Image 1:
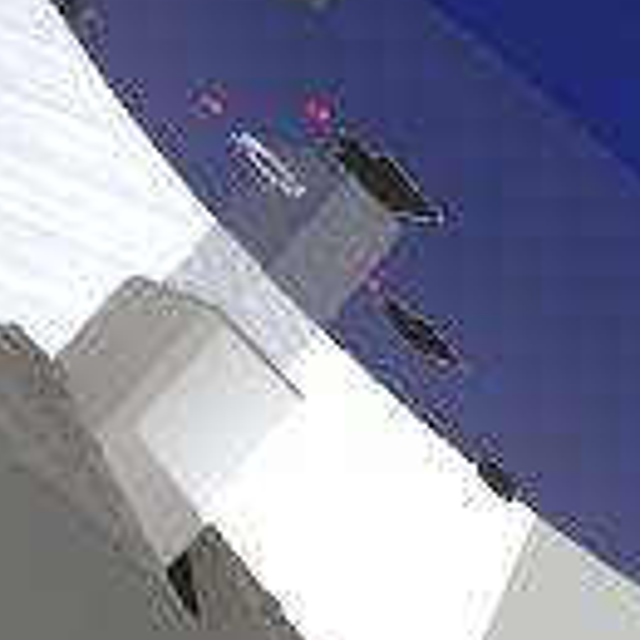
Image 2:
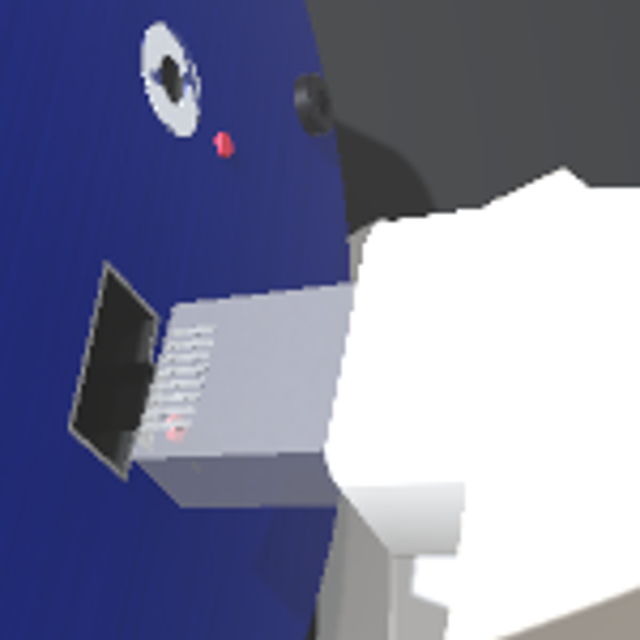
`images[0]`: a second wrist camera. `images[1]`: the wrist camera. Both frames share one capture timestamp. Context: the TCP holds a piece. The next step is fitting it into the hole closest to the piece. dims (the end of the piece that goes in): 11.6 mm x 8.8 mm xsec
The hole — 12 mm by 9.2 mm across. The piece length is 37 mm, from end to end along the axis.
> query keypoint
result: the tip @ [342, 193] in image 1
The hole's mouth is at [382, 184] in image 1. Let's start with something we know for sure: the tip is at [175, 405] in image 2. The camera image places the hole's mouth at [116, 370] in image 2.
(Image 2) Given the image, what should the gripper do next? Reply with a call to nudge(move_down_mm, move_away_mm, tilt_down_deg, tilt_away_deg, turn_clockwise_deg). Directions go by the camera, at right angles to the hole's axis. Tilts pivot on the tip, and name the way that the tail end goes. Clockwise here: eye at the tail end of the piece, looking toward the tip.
nudge(-2.7, -1.4, -1, 3, -4)
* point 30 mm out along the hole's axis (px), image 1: [121, 452]
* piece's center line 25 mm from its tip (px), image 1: [132, 432]
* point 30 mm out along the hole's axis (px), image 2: [560, 317]
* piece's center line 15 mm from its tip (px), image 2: [383, 391]
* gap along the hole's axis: 3.5 mm
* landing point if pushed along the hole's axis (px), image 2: [130, 409]
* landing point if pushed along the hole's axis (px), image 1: [371, 162]

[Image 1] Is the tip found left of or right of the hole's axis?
left

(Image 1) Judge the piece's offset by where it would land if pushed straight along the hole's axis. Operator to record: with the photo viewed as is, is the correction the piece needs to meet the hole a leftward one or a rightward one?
Rightward
